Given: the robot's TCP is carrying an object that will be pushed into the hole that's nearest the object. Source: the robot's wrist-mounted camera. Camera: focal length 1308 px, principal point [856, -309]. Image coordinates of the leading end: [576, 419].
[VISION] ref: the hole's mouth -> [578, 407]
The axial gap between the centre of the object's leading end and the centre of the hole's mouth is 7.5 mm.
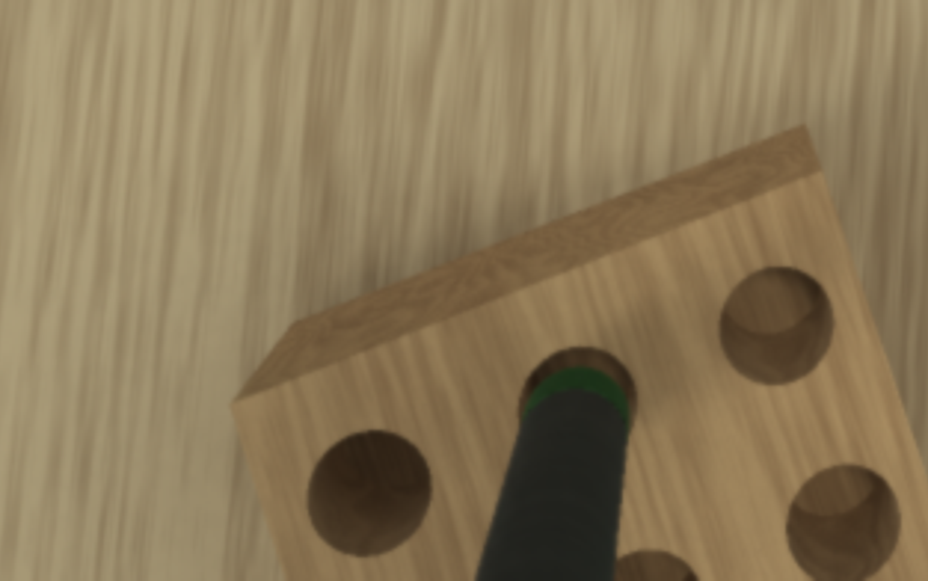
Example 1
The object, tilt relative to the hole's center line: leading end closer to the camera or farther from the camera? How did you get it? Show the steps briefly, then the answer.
If it were straight, the object would be seen about 24° from end-on
It's seen about 22° from end-on
Its back end leans 24 - 22 = 2° closer to the camera, so its leading end points farther from the camera
Final answer: Farther
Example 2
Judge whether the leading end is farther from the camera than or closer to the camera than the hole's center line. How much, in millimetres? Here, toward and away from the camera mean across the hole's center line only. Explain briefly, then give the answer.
Leading end at [576, 419], hole at [578, 407]
Gap along the axis ≈ 7.5 mm
Pushed straight in, it lands at [581, 397]
Its miss has a component of 10.7 px closer to the camera
Scale that way ≈ 6.99 px/mm
Offset = 10.7 / 6.99 = 1.5 mm
Final answer: 1.5 mm closer
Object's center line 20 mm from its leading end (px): [564, 484]
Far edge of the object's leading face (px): [567, 468]
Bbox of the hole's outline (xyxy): [518, 346, 637, 469]
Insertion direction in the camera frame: [-0.13, 0.09, 0.99]
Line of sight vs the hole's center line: 24°
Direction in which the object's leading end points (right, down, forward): [-0.13, 0.13, 0.98]
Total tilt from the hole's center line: 2°
